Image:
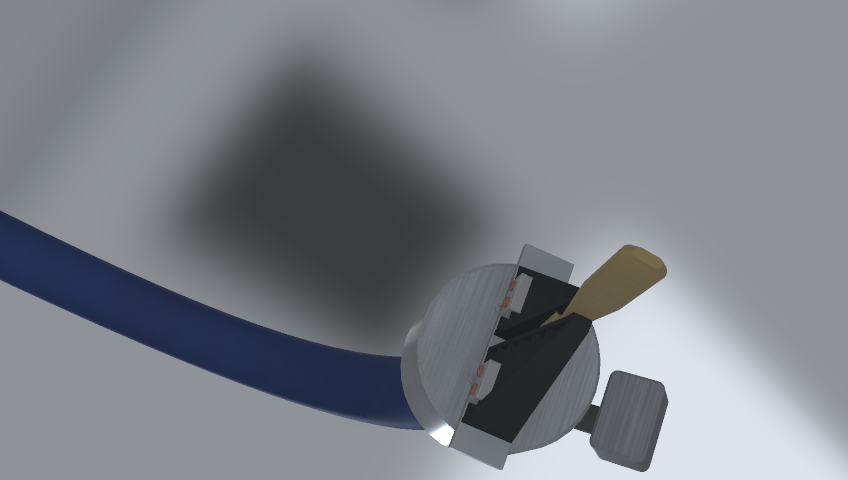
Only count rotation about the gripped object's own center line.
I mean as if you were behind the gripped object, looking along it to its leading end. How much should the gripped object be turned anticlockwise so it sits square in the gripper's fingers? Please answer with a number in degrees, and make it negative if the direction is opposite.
-8

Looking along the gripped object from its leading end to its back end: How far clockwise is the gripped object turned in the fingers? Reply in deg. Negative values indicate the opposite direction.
8

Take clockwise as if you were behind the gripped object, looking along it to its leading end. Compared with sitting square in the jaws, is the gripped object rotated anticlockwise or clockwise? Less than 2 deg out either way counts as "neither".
Anticlockwise

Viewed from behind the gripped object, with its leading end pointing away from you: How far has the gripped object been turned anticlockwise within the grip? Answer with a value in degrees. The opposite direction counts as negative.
8

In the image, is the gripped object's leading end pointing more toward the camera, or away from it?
Toward
